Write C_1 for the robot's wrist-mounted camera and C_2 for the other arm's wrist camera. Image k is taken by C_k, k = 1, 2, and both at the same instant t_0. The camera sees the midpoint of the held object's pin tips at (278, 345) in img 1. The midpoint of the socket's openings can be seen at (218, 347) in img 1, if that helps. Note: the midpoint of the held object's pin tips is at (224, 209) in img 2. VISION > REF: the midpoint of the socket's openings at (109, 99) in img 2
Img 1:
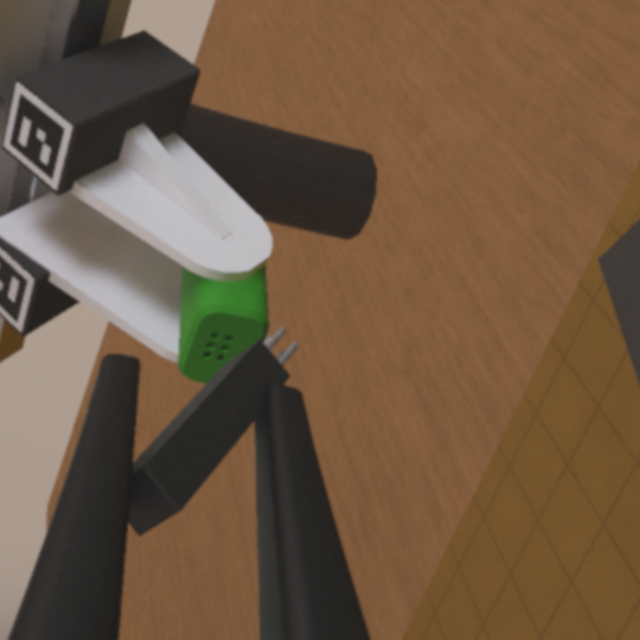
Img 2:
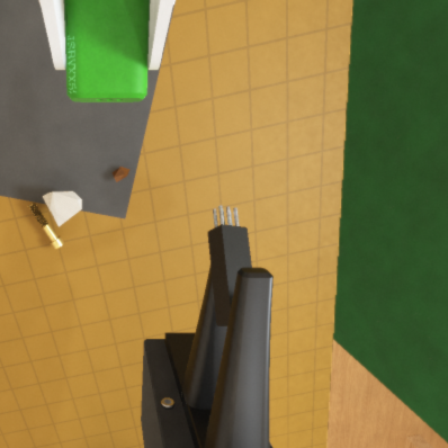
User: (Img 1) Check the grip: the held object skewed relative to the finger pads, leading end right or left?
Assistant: Right
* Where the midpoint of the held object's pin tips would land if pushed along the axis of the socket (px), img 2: (236, 99)
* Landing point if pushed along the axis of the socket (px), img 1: (269, 210)
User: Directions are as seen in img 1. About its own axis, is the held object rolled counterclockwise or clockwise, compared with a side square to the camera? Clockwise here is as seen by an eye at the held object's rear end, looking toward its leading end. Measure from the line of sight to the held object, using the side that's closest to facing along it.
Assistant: Clockwise
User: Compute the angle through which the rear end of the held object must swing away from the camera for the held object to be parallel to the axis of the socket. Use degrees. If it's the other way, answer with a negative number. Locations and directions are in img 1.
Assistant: 13
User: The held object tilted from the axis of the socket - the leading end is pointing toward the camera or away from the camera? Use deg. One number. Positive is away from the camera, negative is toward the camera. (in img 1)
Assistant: 13
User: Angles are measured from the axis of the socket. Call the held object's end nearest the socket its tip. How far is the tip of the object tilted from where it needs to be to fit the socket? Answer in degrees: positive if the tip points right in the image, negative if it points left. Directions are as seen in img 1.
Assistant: +30°
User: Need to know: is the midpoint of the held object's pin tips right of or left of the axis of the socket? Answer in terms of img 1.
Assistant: Right
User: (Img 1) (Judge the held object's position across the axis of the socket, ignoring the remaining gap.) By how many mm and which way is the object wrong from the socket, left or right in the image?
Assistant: 9 mm right
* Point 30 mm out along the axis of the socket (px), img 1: (218, 502)
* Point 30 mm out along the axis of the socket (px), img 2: (109, 215)
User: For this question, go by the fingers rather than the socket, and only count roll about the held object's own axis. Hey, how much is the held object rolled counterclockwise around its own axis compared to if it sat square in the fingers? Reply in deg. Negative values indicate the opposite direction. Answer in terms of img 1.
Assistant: -23
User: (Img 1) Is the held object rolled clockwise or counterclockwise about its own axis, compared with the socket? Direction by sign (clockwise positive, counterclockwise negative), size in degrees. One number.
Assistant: 22
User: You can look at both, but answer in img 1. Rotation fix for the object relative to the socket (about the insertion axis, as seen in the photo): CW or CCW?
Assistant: CCW
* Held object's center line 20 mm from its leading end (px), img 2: (232, 278)
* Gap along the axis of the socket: 28 mm
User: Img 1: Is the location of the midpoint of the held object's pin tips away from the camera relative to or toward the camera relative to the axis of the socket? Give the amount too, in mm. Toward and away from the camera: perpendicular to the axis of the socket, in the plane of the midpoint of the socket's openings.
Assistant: Toward, 31 mm
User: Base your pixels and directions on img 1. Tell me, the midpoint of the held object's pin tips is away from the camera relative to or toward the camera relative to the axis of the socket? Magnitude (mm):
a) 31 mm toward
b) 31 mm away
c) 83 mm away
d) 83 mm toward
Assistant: a
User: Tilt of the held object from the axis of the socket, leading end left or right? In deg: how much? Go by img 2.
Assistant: Left, 7°
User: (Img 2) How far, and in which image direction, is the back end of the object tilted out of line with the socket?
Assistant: 7° to the right
